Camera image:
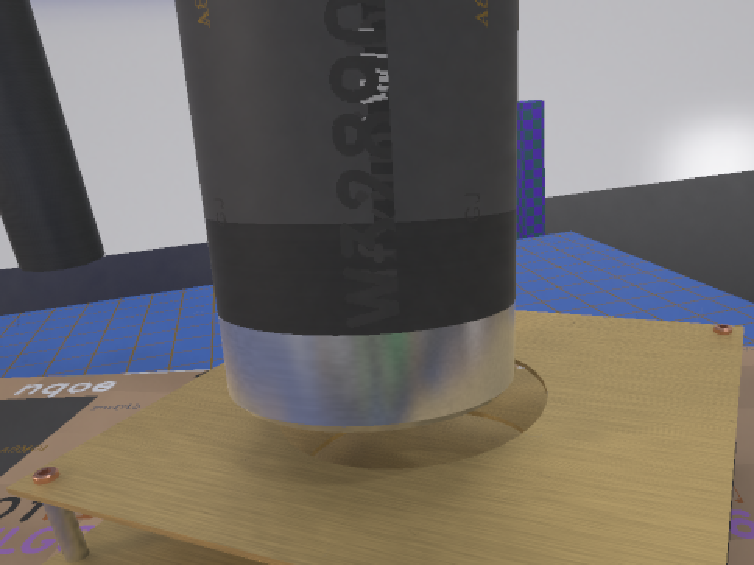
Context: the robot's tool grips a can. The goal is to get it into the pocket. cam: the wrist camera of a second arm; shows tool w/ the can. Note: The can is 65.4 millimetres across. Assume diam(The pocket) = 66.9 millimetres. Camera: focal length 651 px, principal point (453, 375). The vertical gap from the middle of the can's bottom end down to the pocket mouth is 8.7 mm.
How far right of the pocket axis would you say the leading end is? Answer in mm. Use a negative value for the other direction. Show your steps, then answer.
Leading end at (374, 380), pocket at (413, 396)
Gap along the axis ≈ 8.7 mm
Pushed straight in, it lands at (379, 413)
Its miss has a component of 36.2 px left
Scale that way ≈ 4.07 px/mm
Offset = 36.2 / 4.07 = 8.9 mm
So: -8.9

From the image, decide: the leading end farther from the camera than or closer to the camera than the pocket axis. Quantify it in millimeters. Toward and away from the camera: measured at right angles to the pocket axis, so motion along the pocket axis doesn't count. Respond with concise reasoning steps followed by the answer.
Leading end at (374, 380), pocket at (413, 396)
Gap along the axis ≈ 8.7 mm
Pushed straight in, it lands at (379, 413)
Its miss has a component of 12.8 px closer to the camera
Scale that way ≈ 1.83 px/mm
Offset = 12.8 / 1.83 = 7.0 mm
So: Closer, 7.0 mm

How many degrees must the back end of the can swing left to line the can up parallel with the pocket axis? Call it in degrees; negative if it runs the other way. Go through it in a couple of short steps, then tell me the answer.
Leading end at (374, 380)
50 mm back along its center line: (361, 156)
If it were straight, that would be at (345, 158)
The difference has a component of 15.6 px right
At about 4.86 px/mm, that's 15.6 / 4.86 = 3.2 mm
Its back end leans asin(3.2 / 50) = 4° that way, so its leading end points left
So: 4

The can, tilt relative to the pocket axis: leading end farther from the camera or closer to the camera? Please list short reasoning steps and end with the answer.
If it were straight, the can would be seen about 66° from end-on
It's seen about 71° from end-on
Its back end leans 71 - 66 = 5° farther from the camera, so its leading end points closer to the camera
So: Closer

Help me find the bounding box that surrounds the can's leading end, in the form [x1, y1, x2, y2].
[239, 345, 505, 432]

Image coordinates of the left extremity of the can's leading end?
(241, 388)

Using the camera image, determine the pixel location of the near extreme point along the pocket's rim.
(426, 466)

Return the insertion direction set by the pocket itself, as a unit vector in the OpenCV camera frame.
[0.07, 0.91, 0.42]

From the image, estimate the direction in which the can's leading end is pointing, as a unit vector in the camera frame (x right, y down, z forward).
[0.02, 0.95, 0.31]

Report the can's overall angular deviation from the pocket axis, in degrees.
7°
